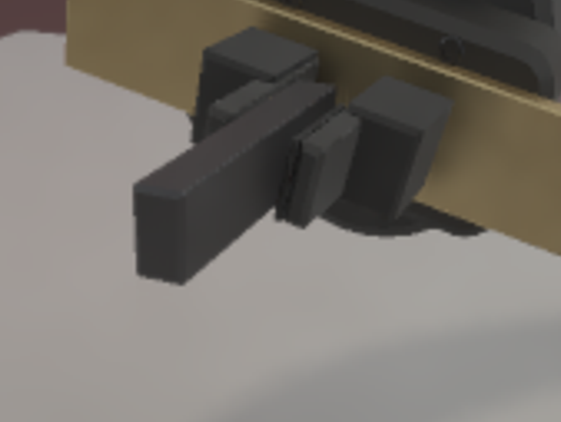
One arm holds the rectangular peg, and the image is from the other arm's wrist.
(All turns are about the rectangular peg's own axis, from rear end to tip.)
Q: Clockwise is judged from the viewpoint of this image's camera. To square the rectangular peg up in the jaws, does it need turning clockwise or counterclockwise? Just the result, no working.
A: Clockwise
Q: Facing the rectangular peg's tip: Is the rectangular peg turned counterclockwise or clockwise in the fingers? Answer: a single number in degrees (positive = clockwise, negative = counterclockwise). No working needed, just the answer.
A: -10
